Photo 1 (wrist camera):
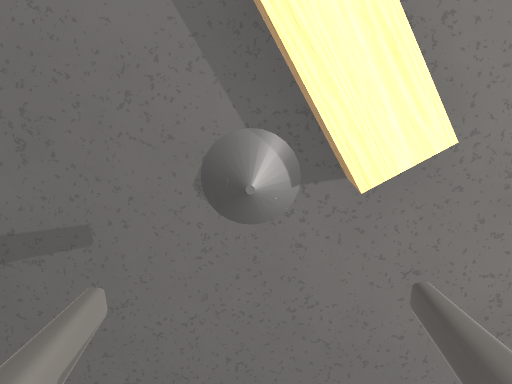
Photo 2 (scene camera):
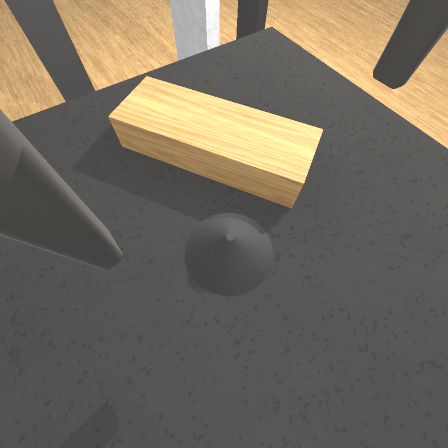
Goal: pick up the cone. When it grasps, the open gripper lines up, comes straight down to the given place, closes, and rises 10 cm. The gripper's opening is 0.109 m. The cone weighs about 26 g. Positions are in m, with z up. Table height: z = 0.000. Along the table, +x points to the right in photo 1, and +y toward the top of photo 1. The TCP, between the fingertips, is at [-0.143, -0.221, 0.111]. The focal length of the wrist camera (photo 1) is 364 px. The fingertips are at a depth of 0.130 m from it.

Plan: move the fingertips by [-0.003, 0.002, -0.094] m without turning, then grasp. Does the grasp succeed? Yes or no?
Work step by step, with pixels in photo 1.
Open fingertips: [161, 205] and [342, 202]
Their height above the table: 0.017 m
Way in: clear.
The fingers overlap it by 0.006 m from their tips.
They meet a corner or a slope.
That's too steep for friction to hold.
Answer: No

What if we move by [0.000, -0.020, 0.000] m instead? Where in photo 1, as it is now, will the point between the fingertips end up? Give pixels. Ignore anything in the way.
[258, 344]

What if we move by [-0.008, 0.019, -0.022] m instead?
[238, 225]

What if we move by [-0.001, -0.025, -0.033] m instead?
[256, 303]

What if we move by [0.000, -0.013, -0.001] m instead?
[258, 326]
